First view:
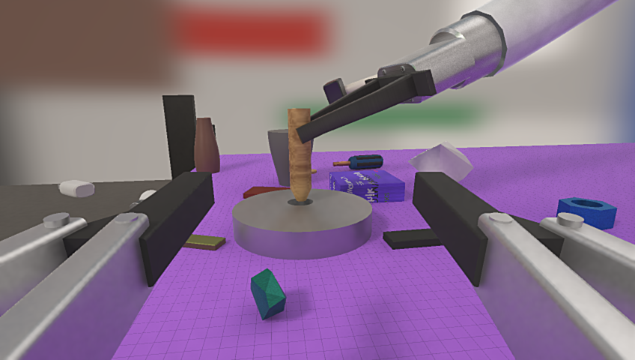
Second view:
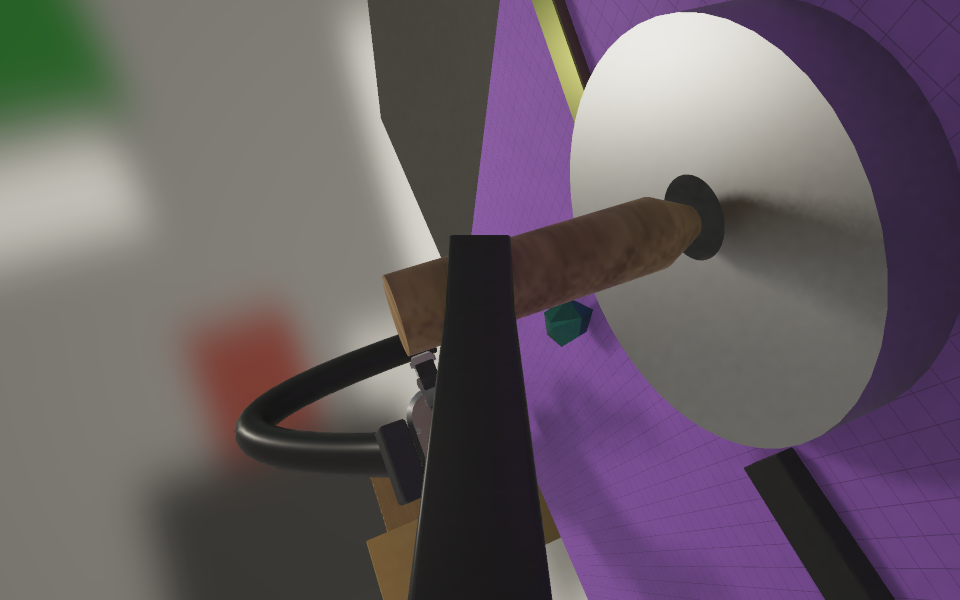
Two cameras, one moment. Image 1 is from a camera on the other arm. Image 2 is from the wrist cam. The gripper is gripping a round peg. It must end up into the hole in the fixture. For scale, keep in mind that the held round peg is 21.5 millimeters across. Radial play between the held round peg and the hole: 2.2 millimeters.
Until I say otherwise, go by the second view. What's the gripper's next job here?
It's lined up and straight, so guide it straight in.

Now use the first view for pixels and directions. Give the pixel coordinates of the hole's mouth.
[300, 201]

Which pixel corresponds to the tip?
[301, 200]

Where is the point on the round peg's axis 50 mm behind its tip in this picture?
[300, 150]

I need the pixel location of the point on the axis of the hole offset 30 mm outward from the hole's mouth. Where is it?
[299, 172]

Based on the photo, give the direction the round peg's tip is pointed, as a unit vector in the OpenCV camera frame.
[0.02, 0.97, 0.23]

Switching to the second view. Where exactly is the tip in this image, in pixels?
[689, 221]

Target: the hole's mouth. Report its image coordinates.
[692, 218]

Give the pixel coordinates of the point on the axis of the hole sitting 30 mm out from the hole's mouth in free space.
[603, 247]

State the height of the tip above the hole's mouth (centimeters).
0.16 cm

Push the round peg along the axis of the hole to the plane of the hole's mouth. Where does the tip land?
[694, 220]

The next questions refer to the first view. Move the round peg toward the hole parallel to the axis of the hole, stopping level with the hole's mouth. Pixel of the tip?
[301, 201]
